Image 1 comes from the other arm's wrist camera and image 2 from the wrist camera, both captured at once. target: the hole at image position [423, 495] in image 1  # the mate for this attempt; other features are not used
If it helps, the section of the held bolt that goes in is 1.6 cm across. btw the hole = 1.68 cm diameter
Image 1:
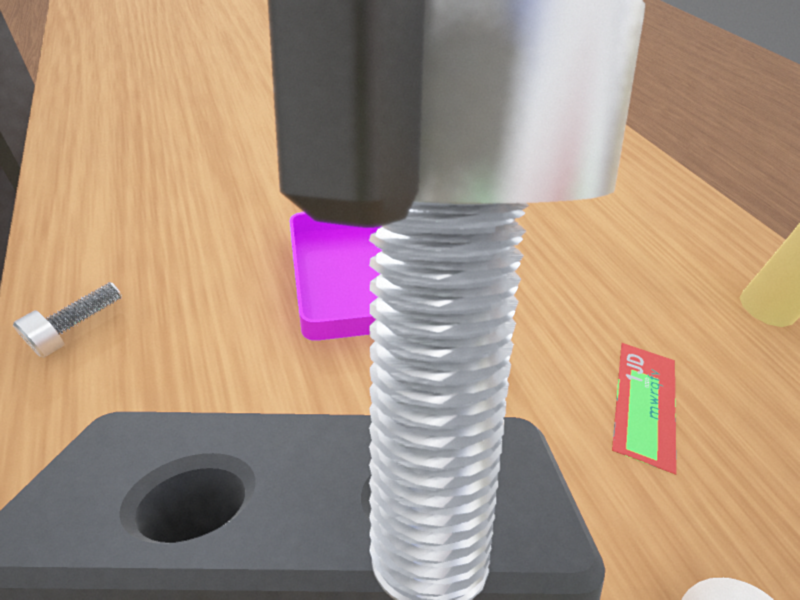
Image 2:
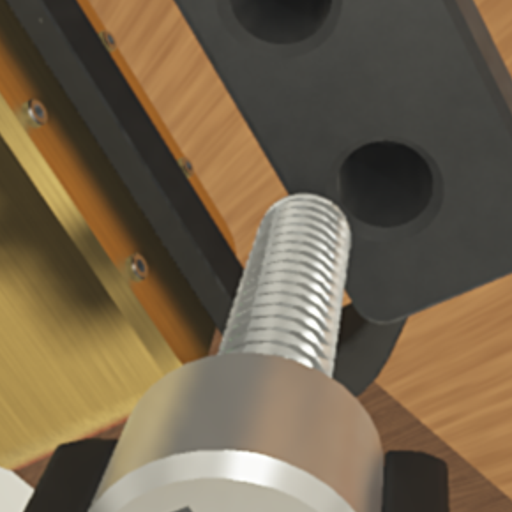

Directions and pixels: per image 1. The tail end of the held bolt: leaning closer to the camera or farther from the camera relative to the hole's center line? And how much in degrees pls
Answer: 0 deg
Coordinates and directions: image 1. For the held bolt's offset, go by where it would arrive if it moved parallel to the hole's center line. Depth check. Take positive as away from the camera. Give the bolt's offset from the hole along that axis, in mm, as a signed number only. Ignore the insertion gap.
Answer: -15
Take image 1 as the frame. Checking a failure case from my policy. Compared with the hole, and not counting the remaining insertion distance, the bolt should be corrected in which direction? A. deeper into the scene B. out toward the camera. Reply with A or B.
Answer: A
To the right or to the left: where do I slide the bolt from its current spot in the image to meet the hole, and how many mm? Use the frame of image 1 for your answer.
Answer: To the left, 1 mm
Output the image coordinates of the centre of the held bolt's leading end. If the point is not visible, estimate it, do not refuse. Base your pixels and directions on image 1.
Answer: [429, 560]
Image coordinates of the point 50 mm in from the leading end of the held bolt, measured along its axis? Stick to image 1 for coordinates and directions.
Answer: [449, 175]
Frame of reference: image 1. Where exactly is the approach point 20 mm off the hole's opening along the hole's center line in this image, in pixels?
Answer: [427, 389]
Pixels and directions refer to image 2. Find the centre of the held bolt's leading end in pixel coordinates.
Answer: [305, 232]
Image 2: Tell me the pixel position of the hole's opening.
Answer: [384, 189]
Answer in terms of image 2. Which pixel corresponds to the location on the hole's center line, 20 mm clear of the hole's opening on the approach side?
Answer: [380, 255]
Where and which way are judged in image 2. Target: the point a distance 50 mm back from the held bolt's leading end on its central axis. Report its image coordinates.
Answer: [252, 466]
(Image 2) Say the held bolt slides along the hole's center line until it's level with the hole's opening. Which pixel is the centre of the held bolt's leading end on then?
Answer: [307, 223]
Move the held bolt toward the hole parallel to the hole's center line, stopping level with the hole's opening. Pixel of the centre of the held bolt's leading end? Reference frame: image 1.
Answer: [428, 575]
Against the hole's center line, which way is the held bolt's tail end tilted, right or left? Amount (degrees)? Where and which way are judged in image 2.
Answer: 0 deg
